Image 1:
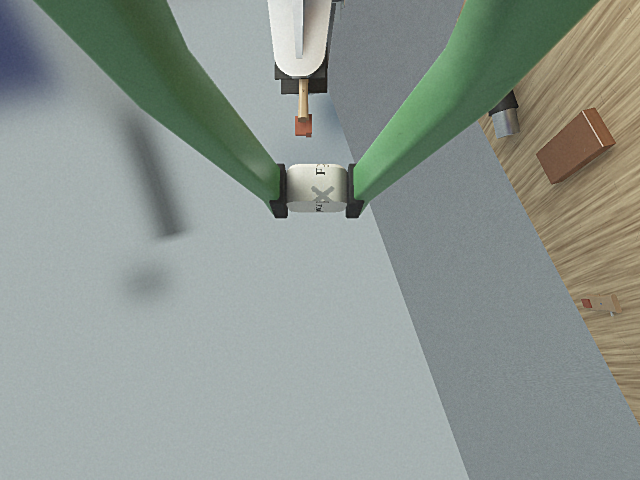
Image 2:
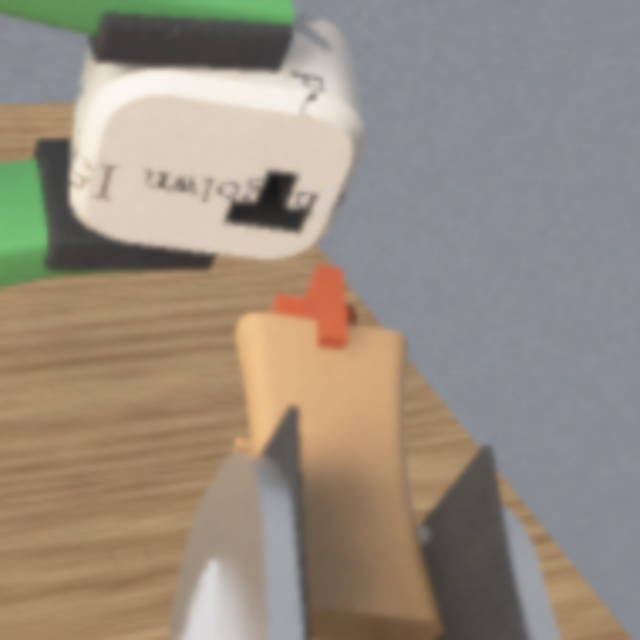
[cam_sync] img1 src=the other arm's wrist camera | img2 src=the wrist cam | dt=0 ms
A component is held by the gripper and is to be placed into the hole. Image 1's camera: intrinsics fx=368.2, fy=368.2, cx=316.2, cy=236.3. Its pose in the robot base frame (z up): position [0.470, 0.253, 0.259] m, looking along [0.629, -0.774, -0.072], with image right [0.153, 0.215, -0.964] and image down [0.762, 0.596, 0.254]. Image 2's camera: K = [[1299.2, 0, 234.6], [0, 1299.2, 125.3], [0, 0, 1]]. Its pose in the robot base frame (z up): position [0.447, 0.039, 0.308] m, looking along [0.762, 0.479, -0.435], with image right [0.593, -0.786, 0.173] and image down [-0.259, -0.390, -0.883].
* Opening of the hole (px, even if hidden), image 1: (320, 176)
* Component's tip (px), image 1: (303, 135)
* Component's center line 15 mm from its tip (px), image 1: (303, 104)
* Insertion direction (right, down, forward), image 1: [0.00, 1.00, -0.09]
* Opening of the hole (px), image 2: (272, 200)
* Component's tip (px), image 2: (318, 292)
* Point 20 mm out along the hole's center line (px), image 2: (288, 342)
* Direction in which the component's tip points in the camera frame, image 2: [0.00, -0.66, 0.75]
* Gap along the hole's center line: 20.1 mm
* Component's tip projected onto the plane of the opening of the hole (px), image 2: (299, 149)
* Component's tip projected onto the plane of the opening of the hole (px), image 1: (303, 176)
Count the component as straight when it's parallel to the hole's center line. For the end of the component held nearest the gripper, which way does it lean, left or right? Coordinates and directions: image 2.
left
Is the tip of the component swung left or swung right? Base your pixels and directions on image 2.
It's swung right.
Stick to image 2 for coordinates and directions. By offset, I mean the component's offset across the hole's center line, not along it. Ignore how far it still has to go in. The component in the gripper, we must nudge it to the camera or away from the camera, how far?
Away from the camera, 7.3 mm.
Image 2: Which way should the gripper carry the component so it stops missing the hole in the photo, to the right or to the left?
It should carry it to the left.
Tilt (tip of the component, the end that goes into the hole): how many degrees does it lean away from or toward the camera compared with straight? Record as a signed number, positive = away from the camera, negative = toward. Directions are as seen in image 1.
3°
